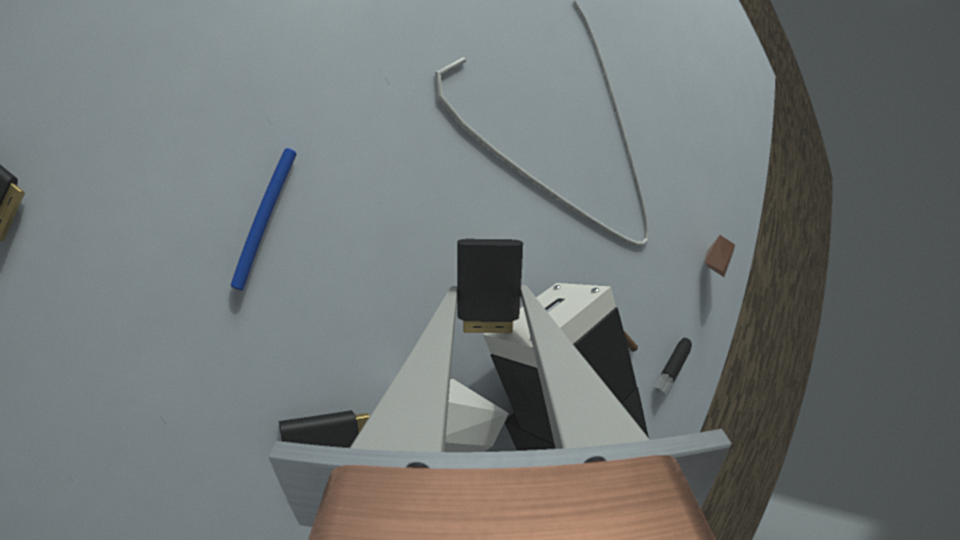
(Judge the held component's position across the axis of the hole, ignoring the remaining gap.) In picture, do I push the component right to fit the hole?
Yes

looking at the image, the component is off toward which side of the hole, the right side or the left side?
the left side

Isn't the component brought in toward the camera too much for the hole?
Yes

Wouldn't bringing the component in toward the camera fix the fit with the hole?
No

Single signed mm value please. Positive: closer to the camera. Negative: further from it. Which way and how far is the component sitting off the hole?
11

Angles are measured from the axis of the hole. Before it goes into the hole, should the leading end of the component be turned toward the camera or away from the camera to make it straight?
toward

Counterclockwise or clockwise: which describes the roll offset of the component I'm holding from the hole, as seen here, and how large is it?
Clockwise, 36°.

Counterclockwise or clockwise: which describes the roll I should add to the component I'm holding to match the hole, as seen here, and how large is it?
Counterclockwise, 36°.

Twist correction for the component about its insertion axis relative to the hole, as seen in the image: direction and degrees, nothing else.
counterclockwise 36°

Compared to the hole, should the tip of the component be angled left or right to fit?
Right.
